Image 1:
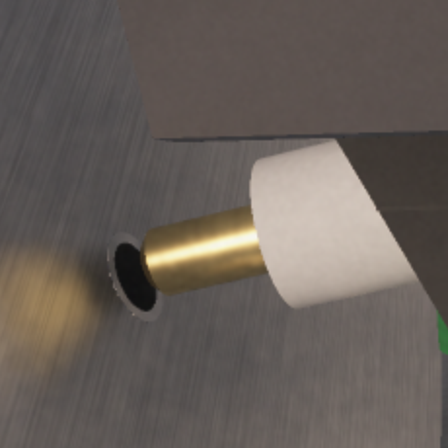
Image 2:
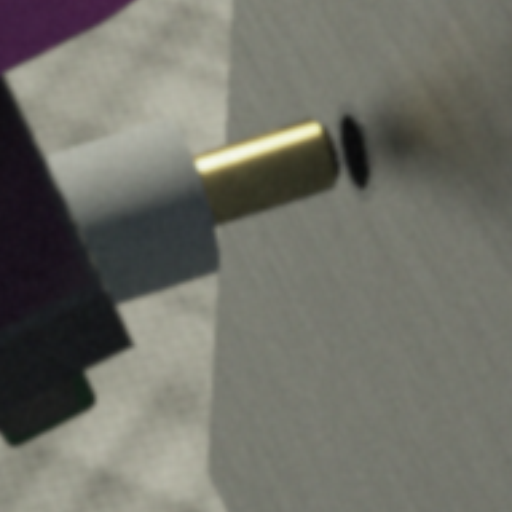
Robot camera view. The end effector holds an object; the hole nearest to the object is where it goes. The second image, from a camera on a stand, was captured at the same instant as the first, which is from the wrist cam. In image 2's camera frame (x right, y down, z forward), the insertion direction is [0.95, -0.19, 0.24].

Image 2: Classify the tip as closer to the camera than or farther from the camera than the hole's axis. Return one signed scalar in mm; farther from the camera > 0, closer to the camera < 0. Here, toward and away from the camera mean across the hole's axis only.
-0.4
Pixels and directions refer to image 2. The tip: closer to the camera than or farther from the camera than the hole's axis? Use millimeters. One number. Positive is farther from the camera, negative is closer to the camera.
-0.4
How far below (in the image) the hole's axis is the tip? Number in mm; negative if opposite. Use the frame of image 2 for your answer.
-0.5
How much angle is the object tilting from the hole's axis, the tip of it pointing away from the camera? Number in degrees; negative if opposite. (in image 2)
-5
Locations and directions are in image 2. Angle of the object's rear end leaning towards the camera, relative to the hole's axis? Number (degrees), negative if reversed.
-5
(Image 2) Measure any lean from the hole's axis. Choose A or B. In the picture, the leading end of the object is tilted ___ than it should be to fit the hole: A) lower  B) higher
B
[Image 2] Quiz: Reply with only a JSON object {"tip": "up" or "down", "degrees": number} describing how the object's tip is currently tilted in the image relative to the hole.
{"tip": "up", "degrees": 6}
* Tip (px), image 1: [151, 264]
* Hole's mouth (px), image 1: [135, 277]
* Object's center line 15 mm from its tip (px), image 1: [329, 222]
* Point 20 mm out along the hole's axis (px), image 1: [358, 199]
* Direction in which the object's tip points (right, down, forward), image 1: [-0.96, 0.19, 0.19]
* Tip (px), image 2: [330, 150]
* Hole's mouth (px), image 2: [355, 152]
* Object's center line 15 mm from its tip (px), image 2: [139, 212]
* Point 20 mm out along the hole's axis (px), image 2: [97, 207]
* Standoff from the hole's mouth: 1.9 mm
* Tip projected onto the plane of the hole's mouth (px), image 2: [355, 145]
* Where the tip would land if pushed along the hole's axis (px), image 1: [130, 271]
